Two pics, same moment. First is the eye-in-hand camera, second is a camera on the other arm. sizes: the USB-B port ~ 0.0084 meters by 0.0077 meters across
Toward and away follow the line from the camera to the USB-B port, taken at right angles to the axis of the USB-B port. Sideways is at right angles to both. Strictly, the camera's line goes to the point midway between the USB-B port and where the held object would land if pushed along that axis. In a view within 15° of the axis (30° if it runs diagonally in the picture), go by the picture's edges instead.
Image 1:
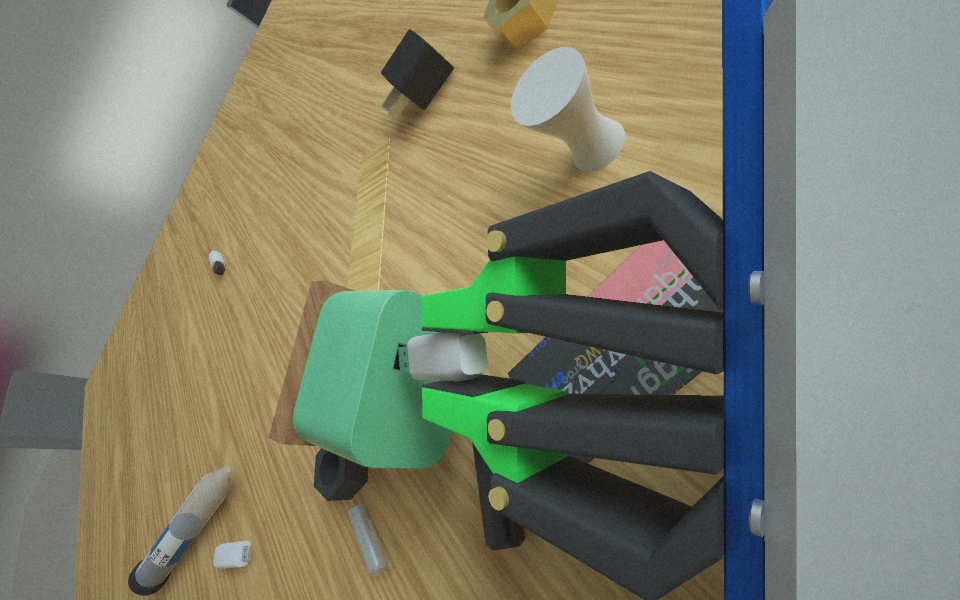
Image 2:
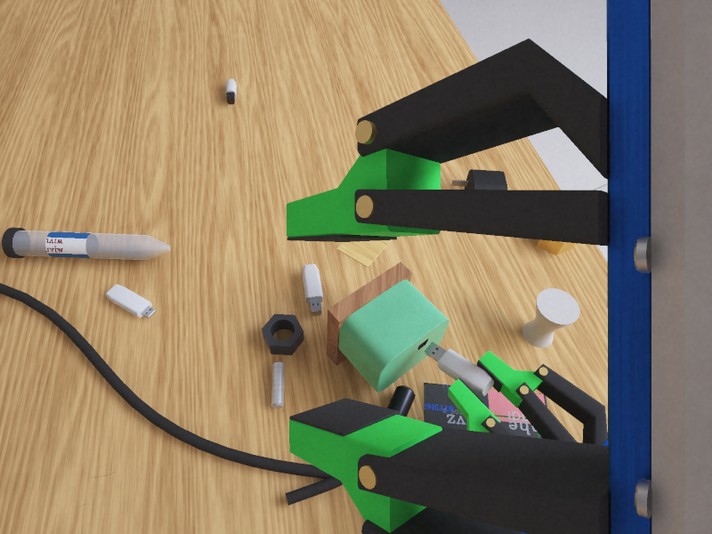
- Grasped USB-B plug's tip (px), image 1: (409, 358)
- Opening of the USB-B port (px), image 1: (404, 358)
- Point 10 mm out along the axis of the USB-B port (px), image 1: (424, 360)
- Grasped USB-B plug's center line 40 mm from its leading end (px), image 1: (466, 354)
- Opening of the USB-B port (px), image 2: (422, 344)
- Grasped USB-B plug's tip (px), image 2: (429, 349)
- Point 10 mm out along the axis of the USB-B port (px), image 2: (433, 356)
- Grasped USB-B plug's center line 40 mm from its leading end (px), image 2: (482, 384)
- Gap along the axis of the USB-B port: 5.6 mm
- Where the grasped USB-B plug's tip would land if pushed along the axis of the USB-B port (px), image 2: (423, 342)
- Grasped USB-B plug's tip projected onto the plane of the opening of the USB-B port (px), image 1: (398, 356)
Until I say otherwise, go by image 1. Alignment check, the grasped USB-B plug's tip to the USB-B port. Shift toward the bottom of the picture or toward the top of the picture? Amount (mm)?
Down, 0.1 mm
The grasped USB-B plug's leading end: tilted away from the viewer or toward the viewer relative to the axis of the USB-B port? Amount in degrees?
Away, 19 deg
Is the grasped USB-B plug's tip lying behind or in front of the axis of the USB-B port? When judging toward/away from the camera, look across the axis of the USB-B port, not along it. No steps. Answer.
In front
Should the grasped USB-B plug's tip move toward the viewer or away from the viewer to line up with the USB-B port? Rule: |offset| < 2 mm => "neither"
Away
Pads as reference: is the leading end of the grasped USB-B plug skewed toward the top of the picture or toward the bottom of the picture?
Down
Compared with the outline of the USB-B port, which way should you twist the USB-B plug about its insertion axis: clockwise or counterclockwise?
Twist it clockwise.
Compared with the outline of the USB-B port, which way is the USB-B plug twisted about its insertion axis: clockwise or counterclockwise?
It's twisted counterclockwise.
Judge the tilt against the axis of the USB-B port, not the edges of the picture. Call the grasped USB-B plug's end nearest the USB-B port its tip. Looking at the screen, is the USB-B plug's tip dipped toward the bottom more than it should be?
Yes
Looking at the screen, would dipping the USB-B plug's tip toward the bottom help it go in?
No
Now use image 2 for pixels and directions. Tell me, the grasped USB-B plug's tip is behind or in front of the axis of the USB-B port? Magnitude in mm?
In front, 2.4 mm
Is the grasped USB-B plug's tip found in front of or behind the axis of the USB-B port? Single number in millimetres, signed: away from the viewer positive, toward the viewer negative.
-2.4
